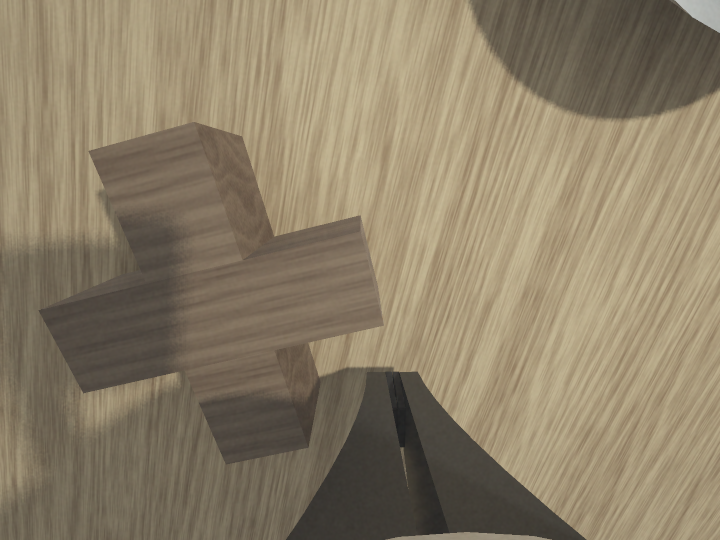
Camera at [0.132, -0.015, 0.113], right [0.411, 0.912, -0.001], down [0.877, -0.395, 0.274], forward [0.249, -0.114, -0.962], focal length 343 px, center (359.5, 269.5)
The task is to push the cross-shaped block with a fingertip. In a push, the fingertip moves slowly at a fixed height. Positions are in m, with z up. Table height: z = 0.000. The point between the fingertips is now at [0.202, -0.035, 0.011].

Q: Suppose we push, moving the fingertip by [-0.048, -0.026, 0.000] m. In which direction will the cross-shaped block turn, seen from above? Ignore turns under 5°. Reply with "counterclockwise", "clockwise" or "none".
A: none

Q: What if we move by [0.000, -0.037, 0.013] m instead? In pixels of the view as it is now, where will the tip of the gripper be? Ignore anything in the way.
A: [289, 453]

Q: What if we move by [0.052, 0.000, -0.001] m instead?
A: [443, 494]
